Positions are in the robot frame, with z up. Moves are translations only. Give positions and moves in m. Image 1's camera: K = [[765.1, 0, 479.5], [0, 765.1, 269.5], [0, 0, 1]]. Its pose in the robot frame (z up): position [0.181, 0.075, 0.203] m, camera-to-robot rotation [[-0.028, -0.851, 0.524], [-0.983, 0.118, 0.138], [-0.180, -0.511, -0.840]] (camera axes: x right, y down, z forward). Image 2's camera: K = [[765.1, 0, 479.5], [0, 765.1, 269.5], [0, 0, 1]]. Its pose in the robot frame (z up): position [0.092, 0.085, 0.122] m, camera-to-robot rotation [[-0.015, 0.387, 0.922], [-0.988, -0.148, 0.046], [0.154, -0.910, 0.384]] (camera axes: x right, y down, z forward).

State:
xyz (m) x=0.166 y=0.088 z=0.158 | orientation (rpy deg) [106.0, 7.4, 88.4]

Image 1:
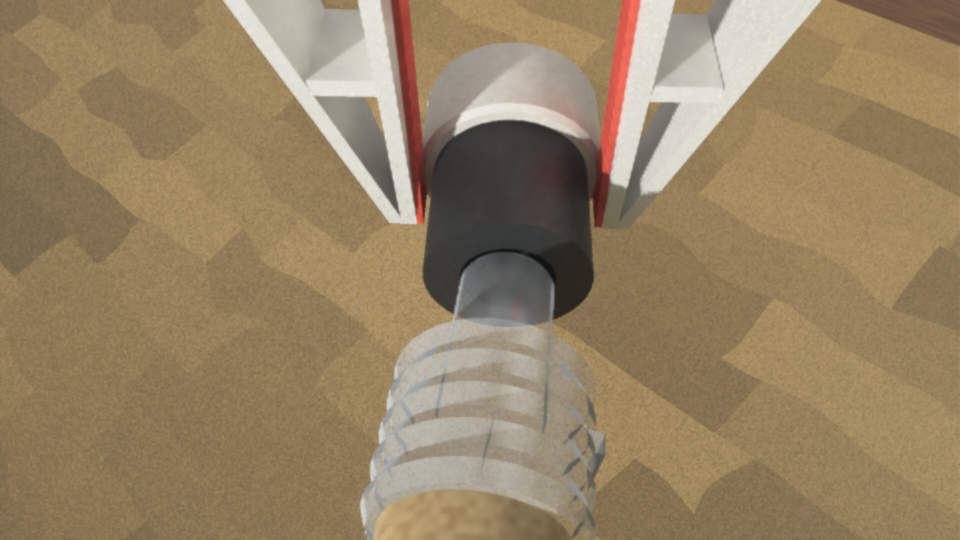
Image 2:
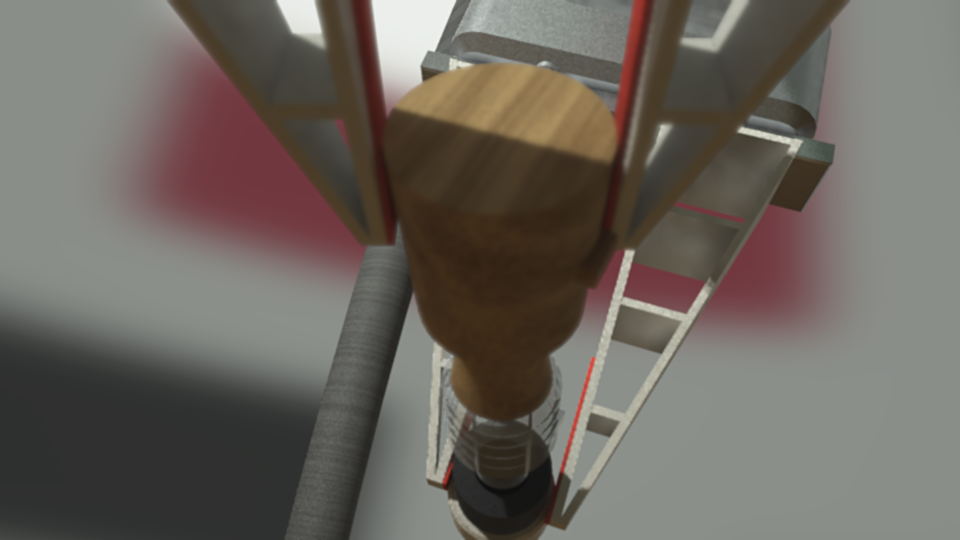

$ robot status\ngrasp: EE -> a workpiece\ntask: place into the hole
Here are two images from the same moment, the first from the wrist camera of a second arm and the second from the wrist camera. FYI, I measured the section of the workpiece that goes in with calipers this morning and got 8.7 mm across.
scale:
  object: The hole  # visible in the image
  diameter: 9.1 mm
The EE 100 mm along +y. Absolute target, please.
x=0.166 y=0.188 z=0.158
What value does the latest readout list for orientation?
[106.0, 7.4, 88.4]
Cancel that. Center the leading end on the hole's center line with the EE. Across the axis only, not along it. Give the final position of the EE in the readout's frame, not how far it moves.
x=0.166 y=0.088 z=0.158
